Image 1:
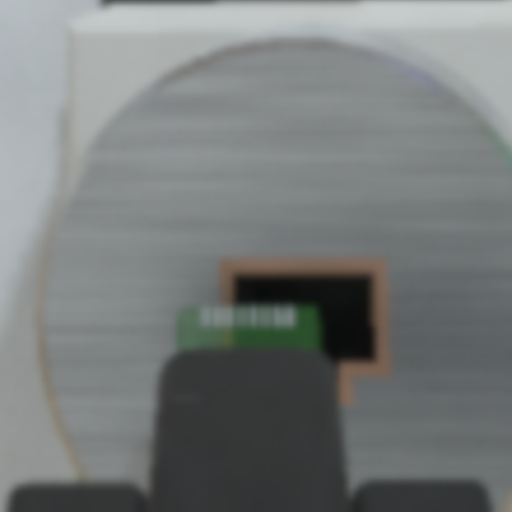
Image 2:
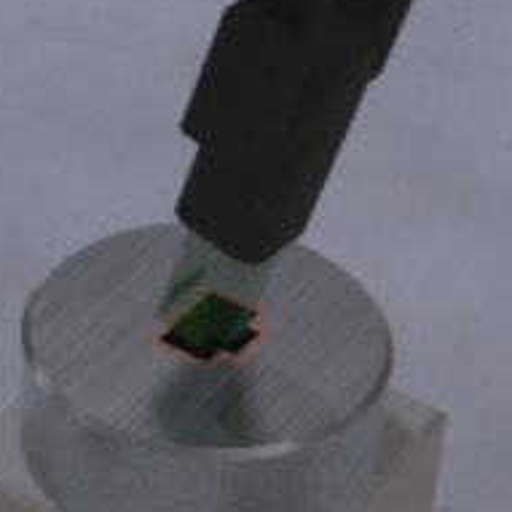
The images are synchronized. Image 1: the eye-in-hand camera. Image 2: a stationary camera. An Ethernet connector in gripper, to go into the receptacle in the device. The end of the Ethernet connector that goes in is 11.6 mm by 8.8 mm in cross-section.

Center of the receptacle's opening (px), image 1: [304, 317]
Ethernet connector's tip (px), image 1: [247, 344]
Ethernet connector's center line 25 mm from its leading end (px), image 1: [248, 492]
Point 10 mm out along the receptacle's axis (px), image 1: [293, 341]
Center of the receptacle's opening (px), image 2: [208, 326]
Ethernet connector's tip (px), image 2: [201, 313]
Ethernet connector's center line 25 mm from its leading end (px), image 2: [264, 159]
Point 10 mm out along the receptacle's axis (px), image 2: [214, 264]
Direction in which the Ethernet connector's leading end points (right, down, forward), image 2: [-0.28, 0.76, 0.58]
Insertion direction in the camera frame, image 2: [-0.04, 0.81, 0.58]
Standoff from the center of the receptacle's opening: 5 mm
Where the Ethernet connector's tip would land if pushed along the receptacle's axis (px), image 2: [198, 347]
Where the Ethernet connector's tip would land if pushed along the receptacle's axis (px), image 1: [255, 331]
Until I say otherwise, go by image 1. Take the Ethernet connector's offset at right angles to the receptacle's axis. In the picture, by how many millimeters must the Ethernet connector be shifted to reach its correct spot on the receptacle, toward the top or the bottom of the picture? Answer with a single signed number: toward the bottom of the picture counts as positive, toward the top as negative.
-1 mm
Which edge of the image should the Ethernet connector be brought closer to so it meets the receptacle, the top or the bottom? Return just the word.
top
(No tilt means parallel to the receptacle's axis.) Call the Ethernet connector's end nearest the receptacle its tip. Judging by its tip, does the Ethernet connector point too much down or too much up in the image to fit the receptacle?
up
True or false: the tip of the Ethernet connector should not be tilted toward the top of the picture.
True
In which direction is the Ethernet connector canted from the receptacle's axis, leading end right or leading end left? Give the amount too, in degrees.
Left, 6.6°
